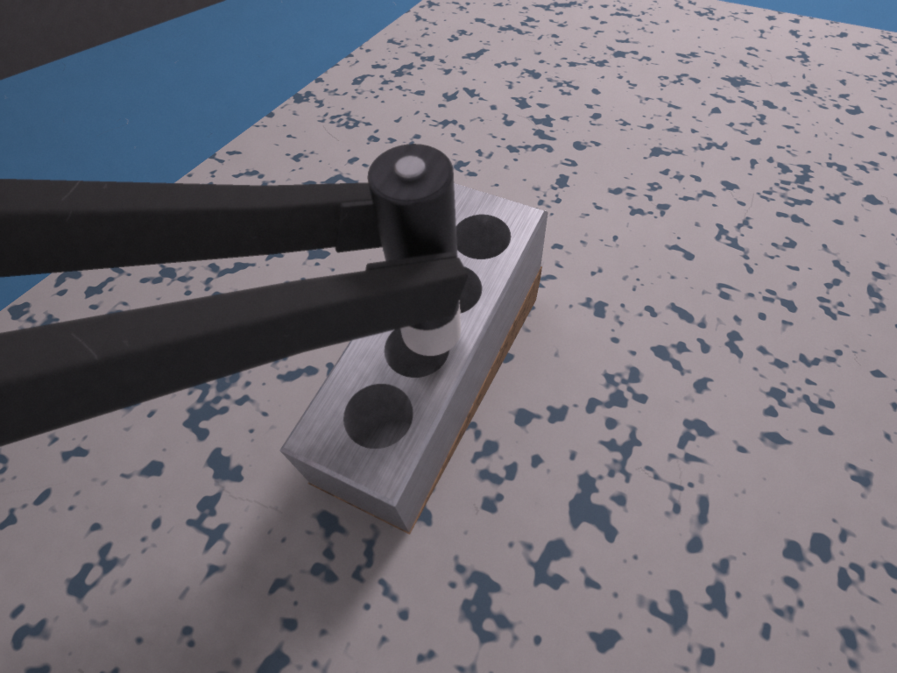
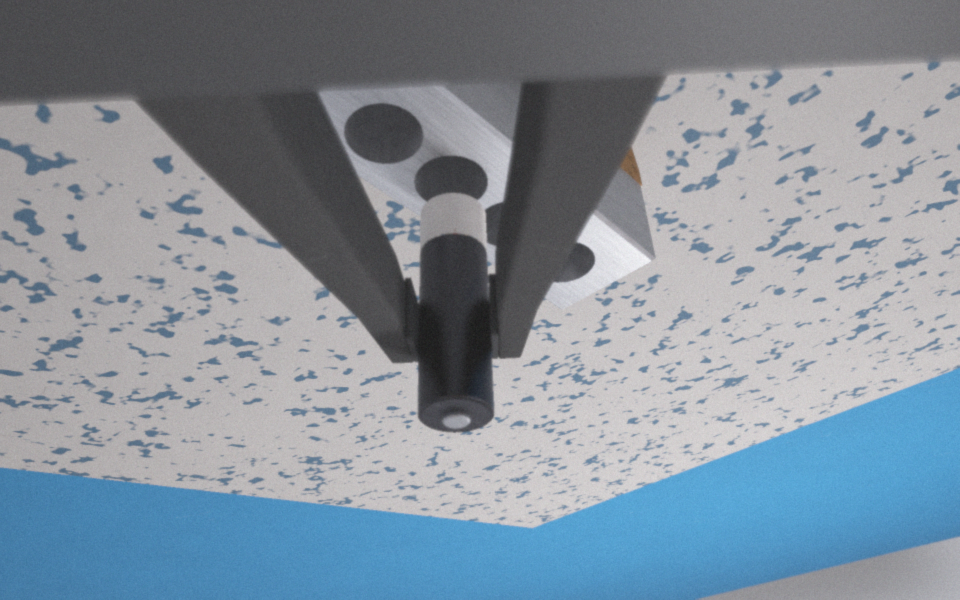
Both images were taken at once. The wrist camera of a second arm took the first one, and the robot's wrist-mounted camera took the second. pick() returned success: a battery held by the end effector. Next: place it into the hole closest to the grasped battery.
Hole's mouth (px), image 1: (416, 348)
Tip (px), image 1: (431, 330)
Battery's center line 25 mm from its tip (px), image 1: (422, 265)
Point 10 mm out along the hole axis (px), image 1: (412, 327)
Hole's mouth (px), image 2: (451, 182)
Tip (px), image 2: (452, 214)
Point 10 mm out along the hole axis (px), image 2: (451, 216)
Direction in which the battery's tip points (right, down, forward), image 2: [-0.03, -0.81, 0.58]
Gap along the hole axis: 0.0053 m
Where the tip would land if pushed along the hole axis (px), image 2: (452, 196)
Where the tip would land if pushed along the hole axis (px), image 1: (433, 341)
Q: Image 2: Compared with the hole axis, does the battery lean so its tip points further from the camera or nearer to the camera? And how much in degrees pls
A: 1° nearer
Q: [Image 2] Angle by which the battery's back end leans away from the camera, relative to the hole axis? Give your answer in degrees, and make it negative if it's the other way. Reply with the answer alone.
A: 1
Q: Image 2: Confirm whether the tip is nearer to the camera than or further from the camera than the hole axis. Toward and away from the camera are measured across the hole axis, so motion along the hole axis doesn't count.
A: Further
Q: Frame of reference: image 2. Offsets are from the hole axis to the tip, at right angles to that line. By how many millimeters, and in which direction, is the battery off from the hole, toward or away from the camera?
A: 4.4 mm away from the camera
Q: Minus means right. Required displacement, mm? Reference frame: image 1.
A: 4.3 mm
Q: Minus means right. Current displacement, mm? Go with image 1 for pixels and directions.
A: -4.3 mm
